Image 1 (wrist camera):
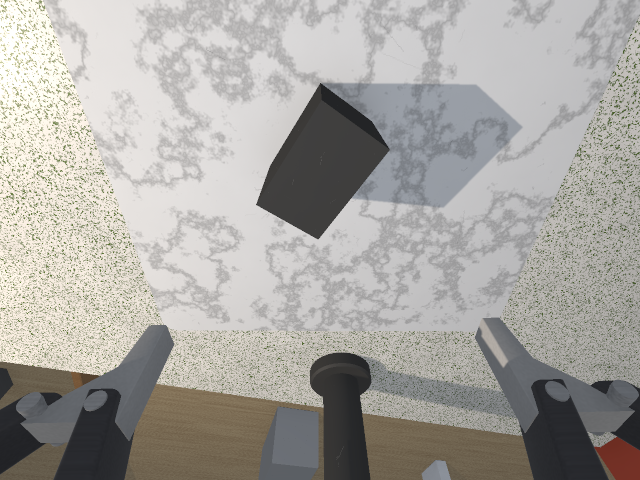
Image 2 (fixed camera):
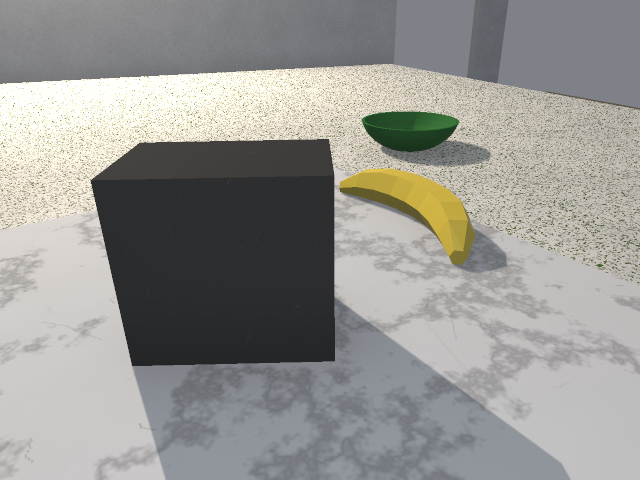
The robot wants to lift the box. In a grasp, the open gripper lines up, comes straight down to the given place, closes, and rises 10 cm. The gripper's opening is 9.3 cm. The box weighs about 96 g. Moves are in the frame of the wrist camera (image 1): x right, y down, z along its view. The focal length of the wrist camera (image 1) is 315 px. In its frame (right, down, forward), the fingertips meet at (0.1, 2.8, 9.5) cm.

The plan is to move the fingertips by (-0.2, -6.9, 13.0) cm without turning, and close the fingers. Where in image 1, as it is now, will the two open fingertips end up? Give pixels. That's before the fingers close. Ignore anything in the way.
(254, 183) and (384, 180)

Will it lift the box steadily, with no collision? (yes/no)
yes

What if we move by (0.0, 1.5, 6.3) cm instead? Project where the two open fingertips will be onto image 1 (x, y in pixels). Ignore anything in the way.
(229, 327) and (415, 323)
